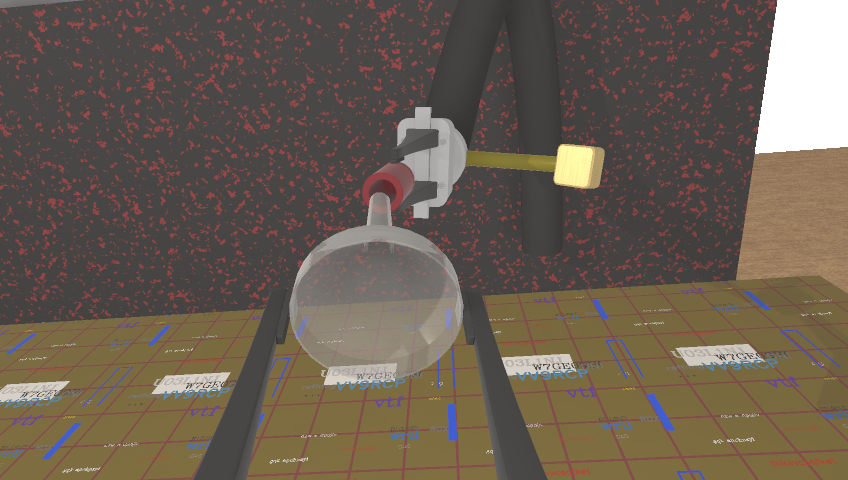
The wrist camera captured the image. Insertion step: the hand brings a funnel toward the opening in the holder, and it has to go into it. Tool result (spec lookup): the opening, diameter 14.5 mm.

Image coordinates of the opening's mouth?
(382, 193)
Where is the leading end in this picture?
(379, 201)
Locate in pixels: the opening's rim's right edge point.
(396, 193)
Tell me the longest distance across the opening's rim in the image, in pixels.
28
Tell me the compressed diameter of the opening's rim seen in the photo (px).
27
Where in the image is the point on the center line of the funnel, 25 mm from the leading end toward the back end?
(379, 224)
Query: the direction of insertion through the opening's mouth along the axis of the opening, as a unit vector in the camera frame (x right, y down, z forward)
[0.13, -0.28, 0.95]
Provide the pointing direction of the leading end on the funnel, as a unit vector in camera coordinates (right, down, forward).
[-0.07, -0.47, 0.88]
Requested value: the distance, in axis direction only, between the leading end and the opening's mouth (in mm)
12
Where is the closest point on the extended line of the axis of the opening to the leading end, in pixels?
(377, 197)
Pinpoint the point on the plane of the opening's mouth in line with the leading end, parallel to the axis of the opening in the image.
(384, 196)
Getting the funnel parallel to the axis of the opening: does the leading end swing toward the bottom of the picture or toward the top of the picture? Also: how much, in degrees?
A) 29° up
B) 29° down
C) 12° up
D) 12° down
D
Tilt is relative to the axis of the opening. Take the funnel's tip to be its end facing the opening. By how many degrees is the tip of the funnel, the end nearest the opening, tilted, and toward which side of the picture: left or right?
11° to the left
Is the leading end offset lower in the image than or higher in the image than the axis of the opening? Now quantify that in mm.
2 mm lower
